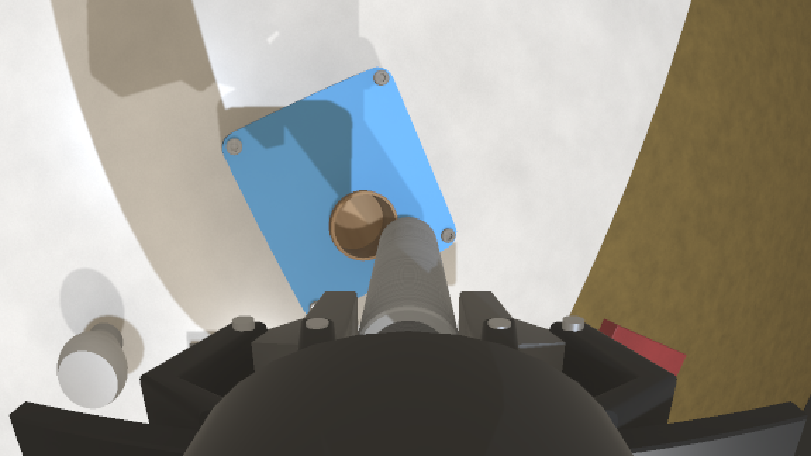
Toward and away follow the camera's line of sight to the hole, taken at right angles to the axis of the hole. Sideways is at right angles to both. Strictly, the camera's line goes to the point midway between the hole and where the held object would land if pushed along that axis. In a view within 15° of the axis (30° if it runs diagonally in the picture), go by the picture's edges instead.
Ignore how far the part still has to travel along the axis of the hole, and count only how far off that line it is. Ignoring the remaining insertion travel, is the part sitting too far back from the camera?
Yes.
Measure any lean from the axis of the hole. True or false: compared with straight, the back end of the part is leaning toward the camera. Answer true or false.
true
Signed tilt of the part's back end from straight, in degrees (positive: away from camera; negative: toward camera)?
-17°
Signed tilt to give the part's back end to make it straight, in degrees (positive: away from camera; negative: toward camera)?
+17°
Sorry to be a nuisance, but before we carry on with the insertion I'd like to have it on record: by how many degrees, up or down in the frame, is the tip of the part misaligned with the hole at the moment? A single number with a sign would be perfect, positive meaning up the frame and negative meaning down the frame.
+12°
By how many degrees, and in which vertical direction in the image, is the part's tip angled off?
12° up
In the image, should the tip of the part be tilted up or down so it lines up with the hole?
down
